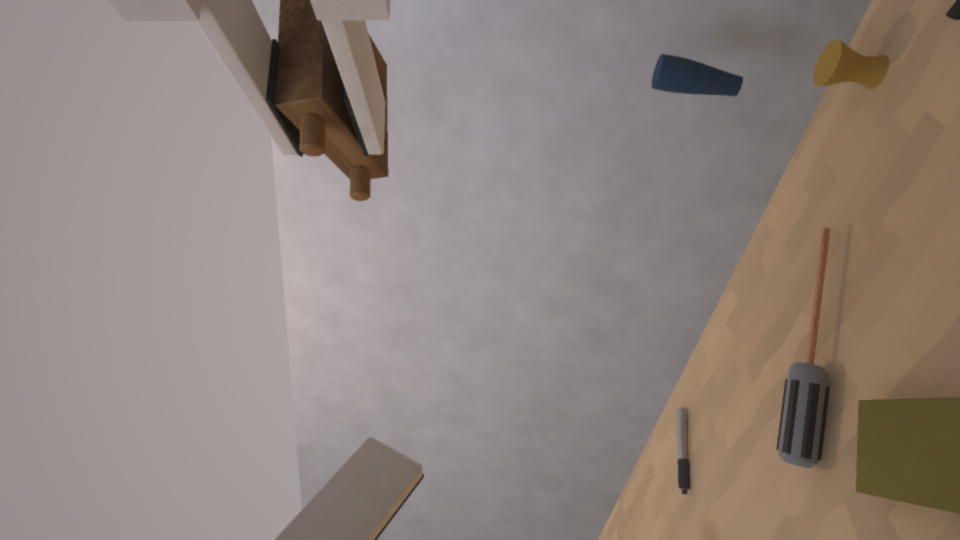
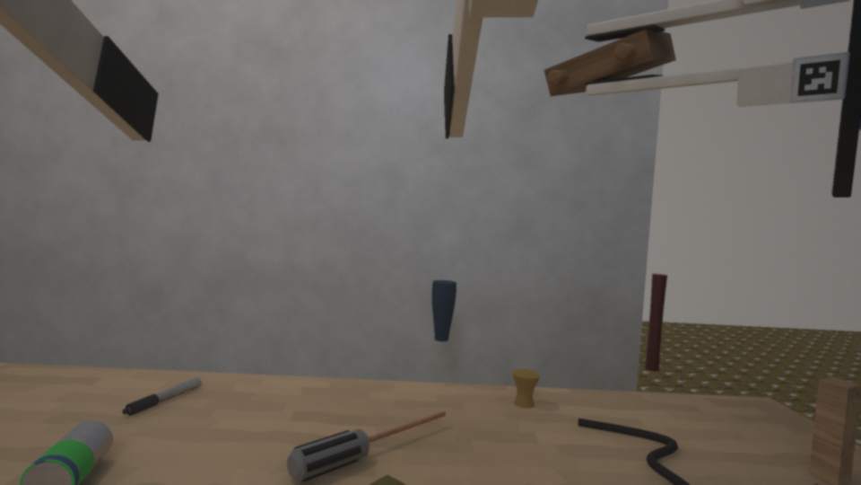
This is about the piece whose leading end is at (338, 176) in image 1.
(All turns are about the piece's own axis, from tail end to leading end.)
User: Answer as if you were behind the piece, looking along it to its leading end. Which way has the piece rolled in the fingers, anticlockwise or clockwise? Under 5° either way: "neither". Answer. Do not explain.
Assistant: clockwise

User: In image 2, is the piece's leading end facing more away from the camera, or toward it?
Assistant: toward

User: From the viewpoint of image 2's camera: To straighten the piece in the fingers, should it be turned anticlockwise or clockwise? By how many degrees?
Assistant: clockwise, 12.7°

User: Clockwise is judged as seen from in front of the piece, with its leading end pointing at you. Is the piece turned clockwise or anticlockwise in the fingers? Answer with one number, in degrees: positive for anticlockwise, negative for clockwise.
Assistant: 12.7
